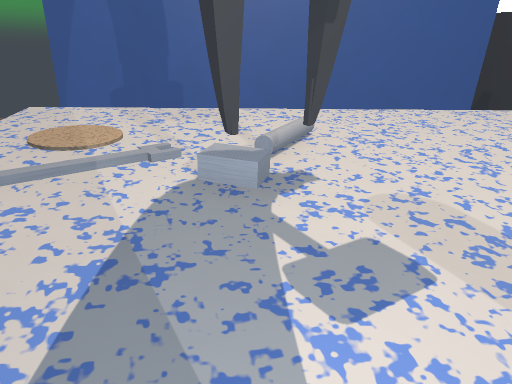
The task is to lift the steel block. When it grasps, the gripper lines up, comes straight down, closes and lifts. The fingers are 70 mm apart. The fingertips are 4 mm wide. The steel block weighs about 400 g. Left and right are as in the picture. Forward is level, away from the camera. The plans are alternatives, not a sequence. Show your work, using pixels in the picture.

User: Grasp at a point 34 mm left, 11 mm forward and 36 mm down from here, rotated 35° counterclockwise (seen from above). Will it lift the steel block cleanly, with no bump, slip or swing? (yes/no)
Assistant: Open fingertips: [214, 176] and [248, 153]
Their height above the table: 12 mm
Way in: clear.
The fingers overlap it by 12 mm from their tips.
Width at the pads: 39 mm
Once gripped, the pads press on it about 5° from head-on.
Weight: about 400 g
Center of mass: [234, 164], 2 mm horizontally from the middle of where it's gripped
The pads can hold that.
Answer: yes

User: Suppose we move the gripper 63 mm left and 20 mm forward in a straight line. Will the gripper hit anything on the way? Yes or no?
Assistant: Path of the gripper's tip: [272, 129] to [201, 121]
Height above the table: 48 mm to 48 mm
Nothing is in the way.
Answer: No
